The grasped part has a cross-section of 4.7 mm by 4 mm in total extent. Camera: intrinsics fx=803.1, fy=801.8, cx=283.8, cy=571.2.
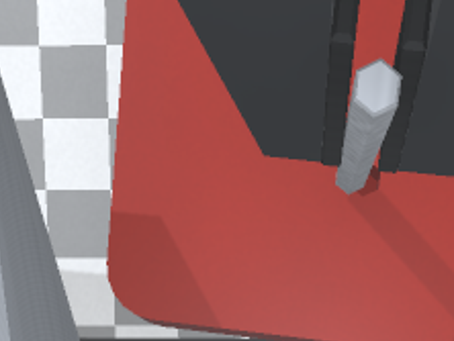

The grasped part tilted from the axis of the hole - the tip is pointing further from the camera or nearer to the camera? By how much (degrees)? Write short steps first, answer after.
If it were straight, the grasped part would be seen about 16° from end-on
It's seen about 9° from end-on
Its top leans 16 - 9 = 7° nearer to the camera, so its tip points further from the camera
Answer: further, 7°
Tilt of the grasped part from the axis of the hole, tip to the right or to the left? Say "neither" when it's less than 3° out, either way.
neither
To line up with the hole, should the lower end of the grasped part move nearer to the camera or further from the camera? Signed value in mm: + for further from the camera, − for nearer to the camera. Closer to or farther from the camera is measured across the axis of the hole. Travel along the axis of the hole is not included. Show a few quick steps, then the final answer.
Tip at (350, 177), hole at (364, 178)
Gap along the axis ≈ 1.8 mm
Pushed straight in, it lands at (349, 180)
Its miss has a component of 5.4 px nearer to the camera
Scale that way ≈ 7.33 px/mm
Offset = 5.4 / 7.33 = 0.7 mm
Answer: 0.7
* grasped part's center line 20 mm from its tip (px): (358, 150)
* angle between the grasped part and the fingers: 21°
